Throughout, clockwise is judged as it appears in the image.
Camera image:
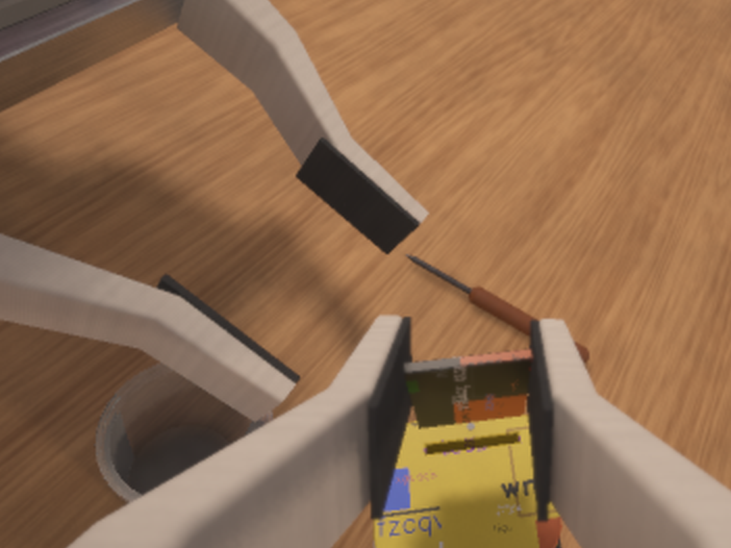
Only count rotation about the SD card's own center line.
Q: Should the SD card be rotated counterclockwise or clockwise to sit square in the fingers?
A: Clockwise
